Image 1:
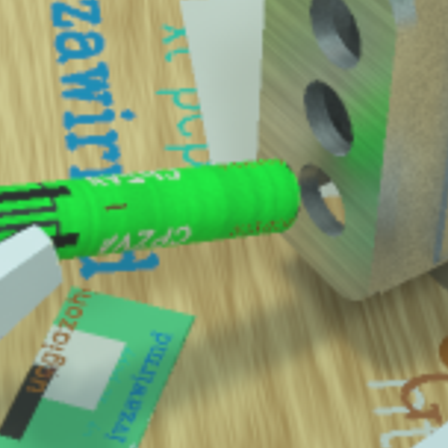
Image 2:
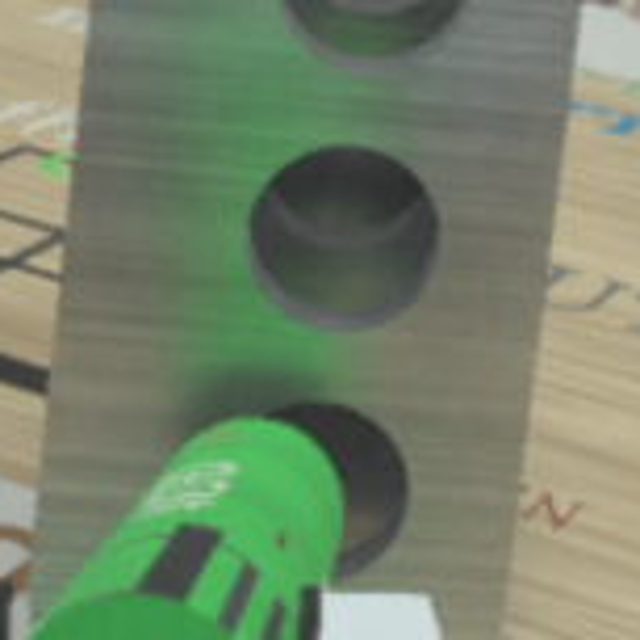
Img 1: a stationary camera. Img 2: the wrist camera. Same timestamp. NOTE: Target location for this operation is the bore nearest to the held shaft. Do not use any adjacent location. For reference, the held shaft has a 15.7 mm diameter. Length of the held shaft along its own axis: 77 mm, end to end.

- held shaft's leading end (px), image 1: (276, 195)
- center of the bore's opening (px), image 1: (321, 200)
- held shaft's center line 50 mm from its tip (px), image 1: (75, 218)
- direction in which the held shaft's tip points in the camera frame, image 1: [0.85, -0.10, 0.52]
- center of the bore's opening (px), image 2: (313, 493)
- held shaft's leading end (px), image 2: (248, 517)
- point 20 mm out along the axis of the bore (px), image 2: (303, 615)
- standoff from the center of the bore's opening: 7.9 mm
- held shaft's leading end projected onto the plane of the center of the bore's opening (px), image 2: (254, 473)
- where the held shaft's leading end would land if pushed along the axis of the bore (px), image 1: (307, 181)
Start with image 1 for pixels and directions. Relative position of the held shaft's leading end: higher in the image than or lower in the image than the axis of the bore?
higher
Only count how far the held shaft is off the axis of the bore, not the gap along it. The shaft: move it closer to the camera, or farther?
Closer
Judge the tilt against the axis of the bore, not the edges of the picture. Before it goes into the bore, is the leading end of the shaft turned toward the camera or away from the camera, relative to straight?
away
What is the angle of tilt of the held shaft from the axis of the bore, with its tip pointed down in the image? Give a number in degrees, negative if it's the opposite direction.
14
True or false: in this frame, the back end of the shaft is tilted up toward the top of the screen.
True
